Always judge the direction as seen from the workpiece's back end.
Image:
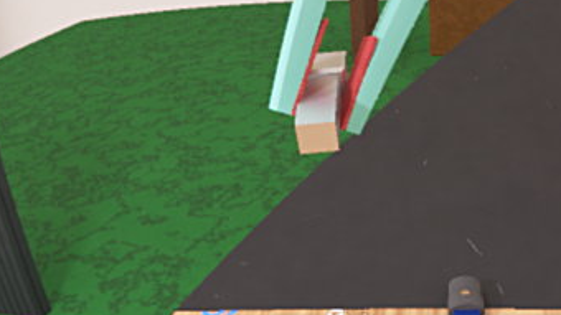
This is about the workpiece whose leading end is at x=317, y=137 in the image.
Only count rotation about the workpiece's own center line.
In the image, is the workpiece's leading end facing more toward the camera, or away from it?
Toward

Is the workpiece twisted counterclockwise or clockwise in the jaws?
Clockwise
